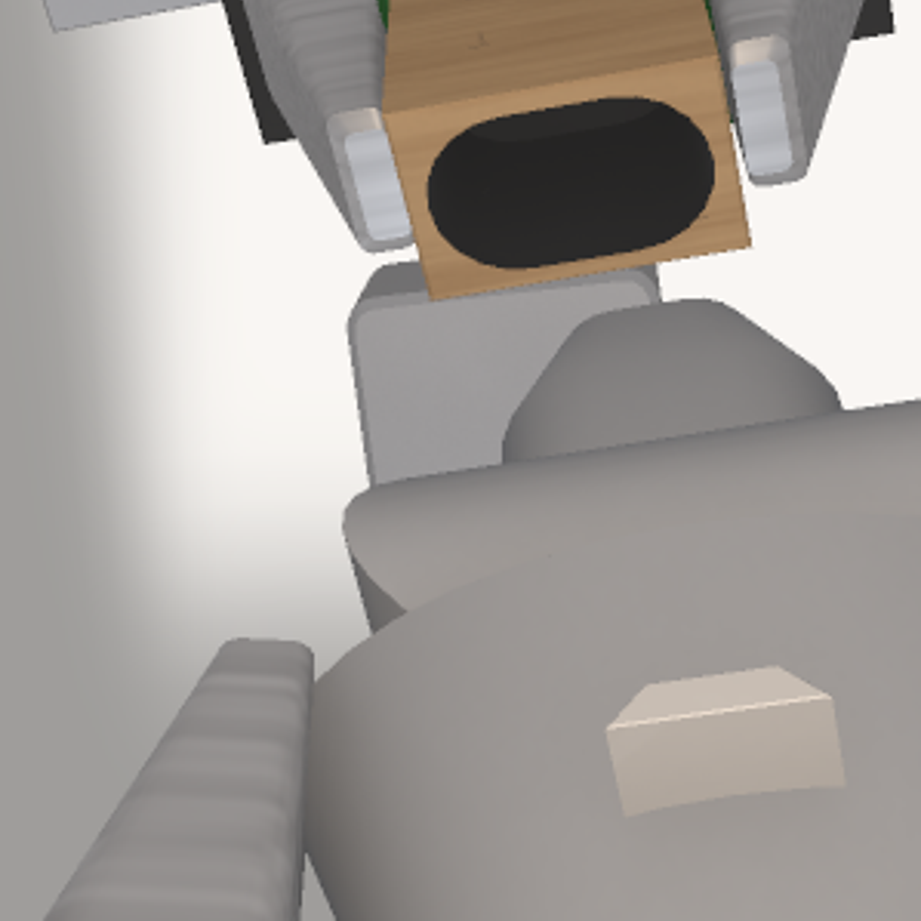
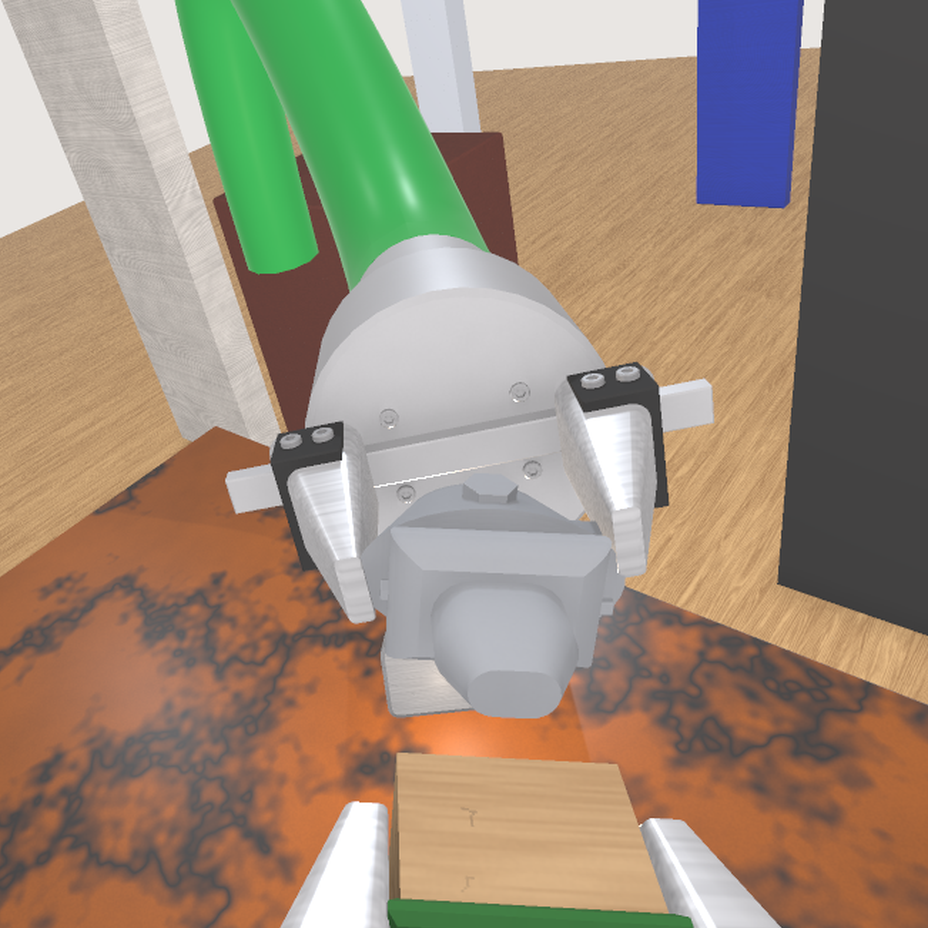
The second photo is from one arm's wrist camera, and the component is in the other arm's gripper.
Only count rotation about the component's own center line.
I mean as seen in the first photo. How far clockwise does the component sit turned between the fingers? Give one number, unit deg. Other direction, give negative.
-14

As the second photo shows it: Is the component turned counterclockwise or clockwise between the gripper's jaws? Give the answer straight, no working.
Clockwise

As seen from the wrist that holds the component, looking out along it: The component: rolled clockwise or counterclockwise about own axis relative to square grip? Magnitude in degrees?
Counterclockwise, 14°
